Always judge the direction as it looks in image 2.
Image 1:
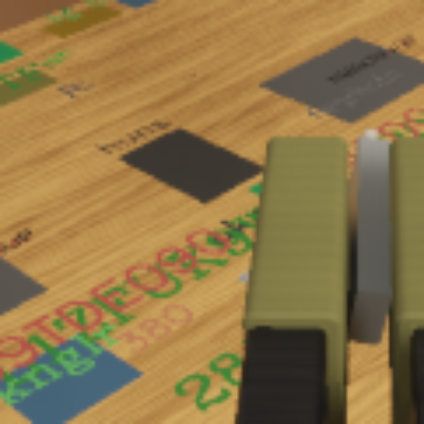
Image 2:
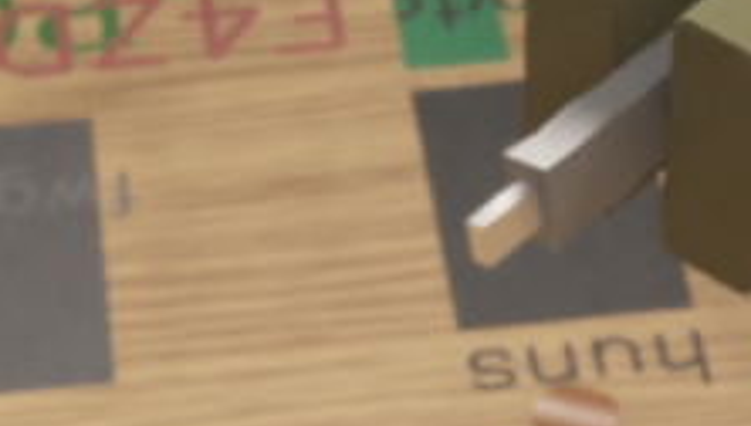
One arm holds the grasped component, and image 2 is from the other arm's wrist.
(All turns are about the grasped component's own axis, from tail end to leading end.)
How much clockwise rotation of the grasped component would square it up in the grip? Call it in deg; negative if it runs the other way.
11
